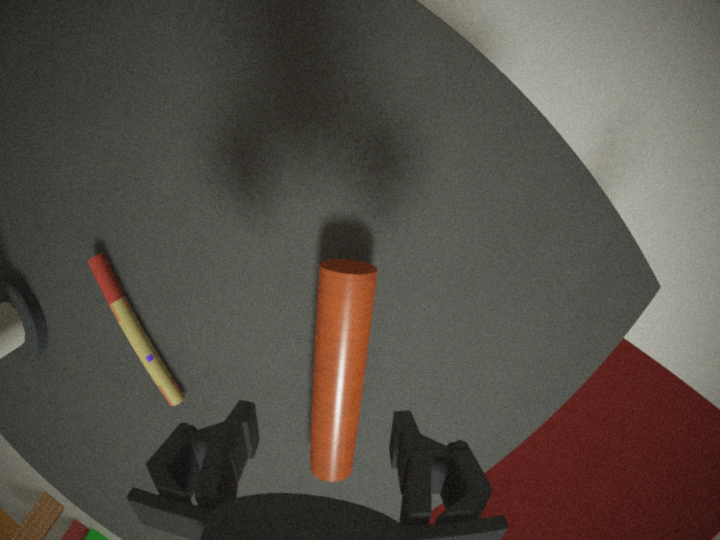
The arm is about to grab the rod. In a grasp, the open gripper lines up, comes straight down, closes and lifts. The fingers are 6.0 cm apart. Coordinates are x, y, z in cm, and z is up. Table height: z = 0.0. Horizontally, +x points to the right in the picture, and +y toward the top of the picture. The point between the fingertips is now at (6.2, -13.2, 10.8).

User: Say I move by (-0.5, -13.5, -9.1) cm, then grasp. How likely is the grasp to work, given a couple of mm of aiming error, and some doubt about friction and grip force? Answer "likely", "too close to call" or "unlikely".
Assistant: too close to call
